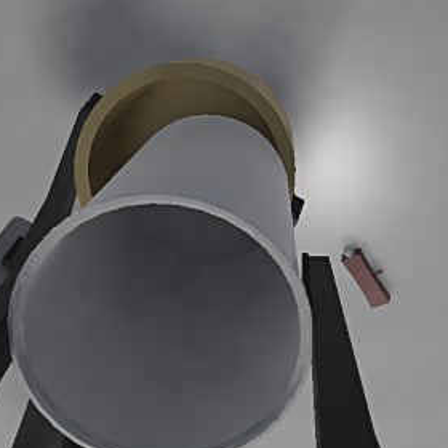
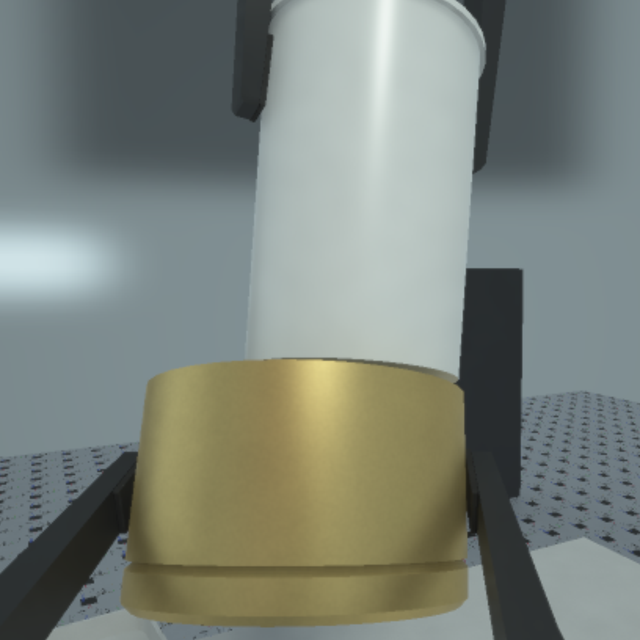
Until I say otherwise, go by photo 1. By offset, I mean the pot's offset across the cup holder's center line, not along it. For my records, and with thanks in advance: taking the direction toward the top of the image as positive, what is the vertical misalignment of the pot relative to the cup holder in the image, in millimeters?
-5 mm
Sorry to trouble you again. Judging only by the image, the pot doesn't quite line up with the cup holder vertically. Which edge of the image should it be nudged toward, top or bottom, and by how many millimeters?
Top, 5 mm
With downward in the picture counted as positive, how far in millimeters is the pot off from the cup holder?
+5 mm
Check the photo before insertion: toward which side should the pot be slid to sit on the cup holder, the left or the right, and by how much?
The left, 9 mm
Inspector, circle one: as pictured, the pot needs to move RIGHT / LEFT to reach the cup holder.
Left
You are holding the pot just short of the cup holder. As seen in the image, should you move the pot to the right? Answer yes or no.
No
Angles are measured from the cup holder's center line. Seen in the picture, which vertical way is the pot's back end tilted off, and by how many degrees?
Down, 6°
